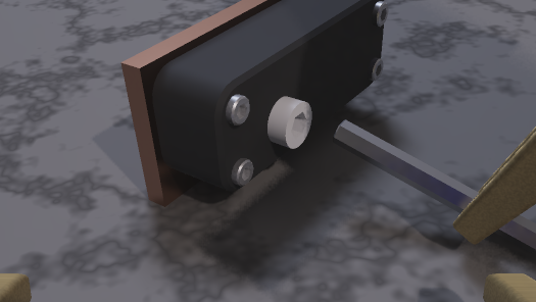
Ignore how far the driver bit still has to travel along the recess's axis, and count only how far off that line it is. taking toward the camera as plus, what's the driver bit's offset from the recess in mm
-3 mm
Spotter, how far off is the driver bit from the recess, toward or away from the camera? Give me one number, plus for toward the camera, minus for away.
-3 mm
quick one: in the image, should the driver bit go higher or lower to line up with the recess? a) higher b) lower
b
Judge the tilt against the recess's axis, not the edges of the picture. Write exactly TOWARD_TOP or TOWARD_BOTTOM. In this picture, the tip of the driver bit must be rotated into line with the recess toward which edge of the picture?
TOWARD_BOTTOM
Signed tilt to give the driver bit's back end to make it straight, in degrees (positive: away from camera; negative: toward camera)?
-14°
